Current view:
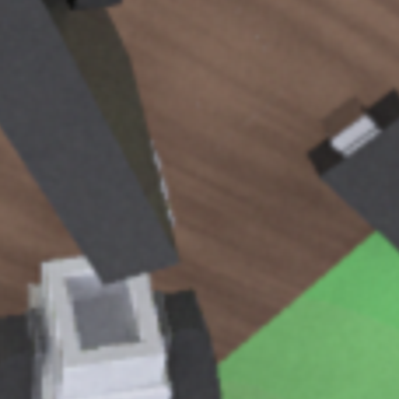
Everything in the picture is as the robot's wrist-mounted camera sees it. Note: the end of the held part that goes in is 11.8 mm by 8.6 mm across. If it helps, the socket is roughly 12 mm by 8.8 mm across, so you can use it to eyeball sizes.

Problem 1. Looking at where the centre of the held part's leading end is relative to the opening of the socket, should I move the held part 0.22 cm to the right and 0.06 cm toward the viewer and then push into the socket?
No. That move goes the wrong way. Swing the held part's tail end 17° to the right and 6° away from the viewer, pivoting on its tip. Move the held part 0.22 cm to the left and 0.06 cm toward the viewer. Then push it straight in.

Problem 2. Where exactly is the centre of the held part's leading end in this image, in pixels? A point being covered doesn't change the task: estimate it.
(134, 199)

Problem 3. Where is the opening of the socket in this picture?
(103, 307)

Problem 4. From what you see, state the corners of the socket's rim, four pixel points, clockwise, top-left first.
(67, 276), (125, 267), (140, 339), (81, 348)

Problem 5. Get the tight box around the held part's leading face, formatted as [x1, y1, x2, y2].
[97, 153, 173, 245]

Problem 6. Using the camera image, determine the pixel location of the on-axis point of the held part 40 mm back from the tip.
(46, 35)

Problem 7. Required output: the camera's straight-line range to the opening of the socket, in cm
22.1 cm

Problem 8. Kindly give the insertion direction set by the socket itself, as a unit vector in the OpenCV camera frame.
[0.06, 0.59, 0.80]

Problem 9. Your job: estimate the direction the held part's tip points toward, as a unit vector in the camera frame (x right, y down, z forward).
[0.37, 0.52, 0.77]

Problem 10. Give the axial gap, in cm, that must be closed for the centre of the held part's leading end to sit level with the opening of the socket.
3.11 cm

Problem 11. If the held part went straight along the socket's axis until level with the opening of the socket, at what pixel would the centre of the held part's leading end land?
(118, 305)

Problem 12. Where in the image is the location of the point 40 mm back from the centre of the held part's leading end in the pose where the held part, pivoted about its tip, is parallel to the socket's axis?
(161, 9)

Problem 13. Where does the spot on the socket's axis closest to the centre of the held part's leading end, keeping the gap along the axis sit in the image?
(117, 200)
